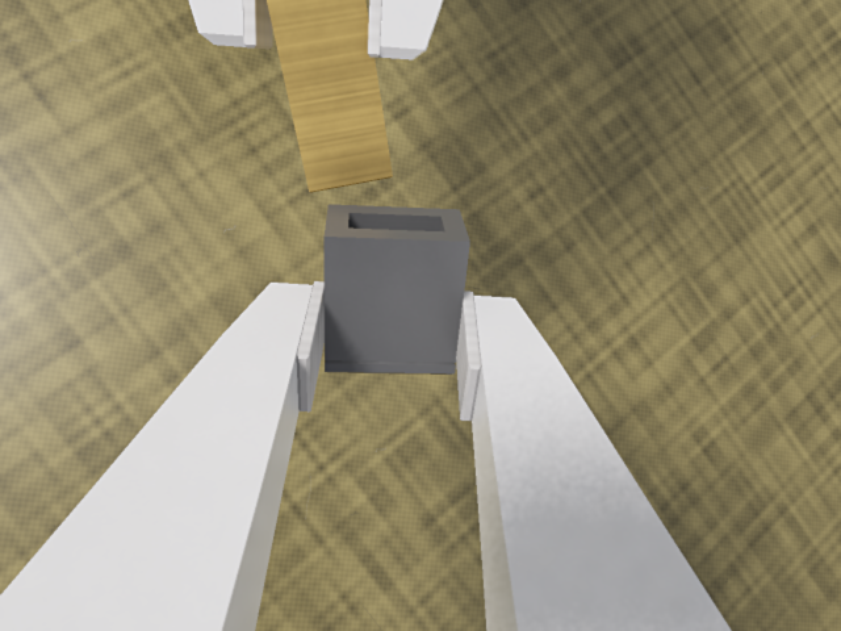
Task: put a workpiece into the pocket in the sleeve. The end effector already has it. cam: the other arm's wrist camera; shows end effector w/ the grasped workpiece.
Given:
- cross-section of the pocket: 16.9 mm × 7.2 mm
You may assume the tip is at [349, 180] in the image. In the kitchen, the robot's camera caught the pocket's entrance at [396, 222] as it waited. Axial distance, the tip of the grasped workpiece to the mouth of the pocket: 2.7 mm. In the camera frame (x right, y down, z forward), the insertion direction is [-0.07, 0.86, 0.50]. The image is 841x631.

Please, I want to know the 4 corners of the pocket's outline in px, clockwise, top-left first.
[348, 212], [441, 216], [445, 231], [348, 228]

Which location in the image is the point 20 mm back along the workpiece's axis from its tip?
[329, 72]

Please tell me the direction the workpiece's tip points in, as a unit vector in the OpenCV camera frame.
[0.13, 0.86, 0.50]

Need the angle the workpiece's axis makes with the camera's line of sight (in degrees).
72.0

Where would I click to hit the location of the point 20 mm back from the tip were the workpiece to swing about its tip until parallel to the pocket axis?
[351, 71]

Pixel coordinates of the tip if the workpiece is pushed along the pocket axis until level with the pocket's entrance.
[349, 193]

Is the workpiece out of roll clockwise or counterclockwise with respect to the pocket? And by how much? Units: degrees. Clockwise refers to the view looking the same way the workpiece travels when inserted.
6.8 deg counterclockwise

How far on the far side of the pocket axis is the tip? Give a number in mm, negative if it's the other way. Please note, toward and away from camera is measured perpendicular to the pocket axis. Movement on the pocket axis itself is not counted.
13

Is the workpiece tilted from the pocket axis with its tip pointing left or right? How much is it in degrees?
11.2 deg right

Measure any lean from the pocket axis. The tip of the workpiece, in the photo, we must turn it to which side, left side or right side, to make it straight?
left

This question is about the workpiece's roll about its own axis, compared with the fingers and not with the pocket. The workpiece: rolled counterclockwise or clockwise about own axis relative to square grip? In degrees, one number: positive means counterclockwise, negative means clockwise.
13.0

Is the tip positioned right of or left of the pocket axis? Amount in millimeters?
9 mm left

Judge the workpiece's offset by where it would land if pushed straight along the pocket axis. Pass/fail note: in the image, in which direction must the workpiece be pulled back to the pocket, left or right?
Right
